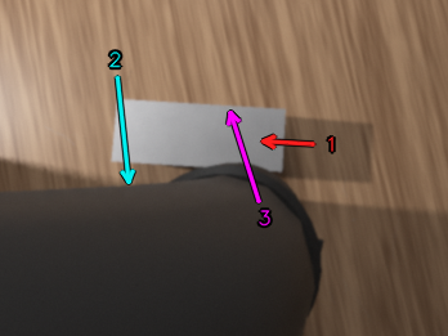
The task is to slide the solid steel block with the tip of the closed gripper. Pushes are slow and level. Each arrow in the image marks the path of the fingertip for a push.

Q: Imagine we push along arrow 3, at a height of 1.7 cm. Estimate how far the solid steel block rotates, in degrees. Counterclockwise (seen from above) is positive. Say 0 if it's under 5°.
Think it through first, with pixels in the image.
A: The push goes from (258, 201) to (230, 112).
In the image, it goes mostly up.
The center of mass is at (204, 136).
The push's line passes right of the center of mass.
Pushing up, right of the center of mass, turns it counterclockwise.
Answer: 45
